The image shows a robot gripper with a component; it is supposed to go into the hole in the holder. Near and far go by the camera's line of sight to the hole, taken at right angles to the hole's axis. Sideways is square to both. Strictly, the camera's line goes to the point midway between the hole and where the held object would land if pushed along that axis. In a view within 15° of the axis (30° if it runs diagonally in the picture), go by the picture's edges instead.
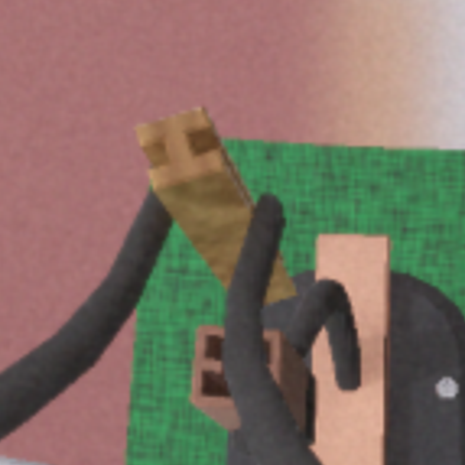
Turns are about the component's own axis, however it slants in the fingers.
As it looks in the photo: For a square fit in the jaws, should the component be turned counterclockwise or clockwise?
Clockwise
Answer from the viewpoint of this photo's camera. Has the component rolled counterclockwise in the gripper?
Yes
